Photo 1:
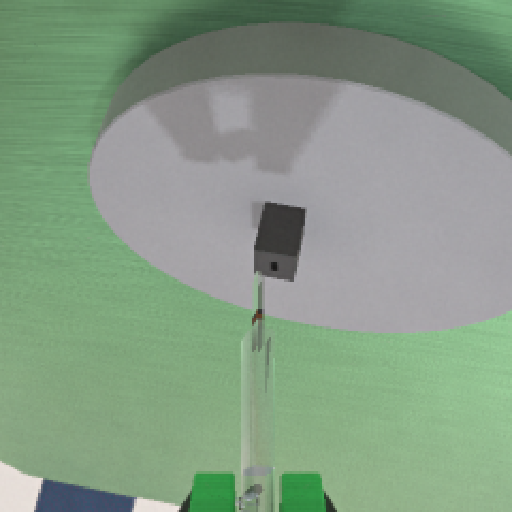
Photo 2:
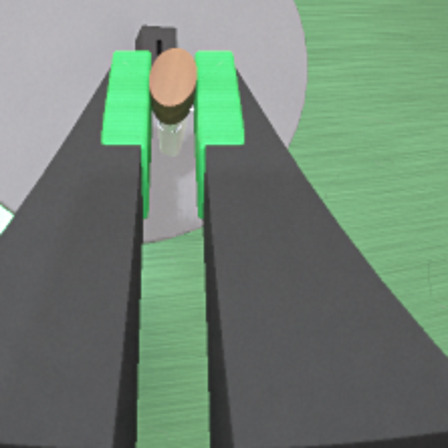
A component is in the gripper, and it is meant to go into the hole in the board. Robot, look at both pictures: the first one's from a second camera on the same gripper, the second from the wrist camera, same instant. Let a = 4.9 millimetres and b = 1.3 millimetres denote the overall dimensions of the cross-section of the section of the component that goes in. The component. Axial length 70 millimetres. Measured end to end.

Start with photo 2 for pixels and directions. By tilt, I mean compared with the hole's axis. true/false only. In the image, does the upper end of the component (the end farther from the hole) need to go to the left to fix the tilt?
false

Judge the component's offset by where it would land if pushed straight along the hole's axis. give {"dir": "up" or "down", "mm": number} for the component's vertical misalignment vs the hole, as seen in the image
{"dir": "down", "mm": 38.3}
